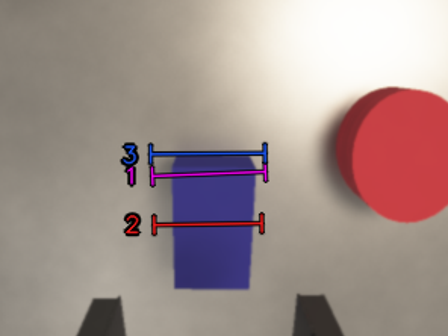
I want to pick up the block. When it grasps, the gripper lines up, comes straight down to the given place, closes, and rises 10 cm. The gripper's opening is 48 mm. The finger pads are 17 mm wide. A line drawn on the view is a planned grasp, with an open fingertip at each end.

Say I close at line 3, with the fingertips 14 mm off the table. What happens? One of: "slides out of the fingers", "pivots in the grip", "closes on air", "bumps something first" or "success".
success
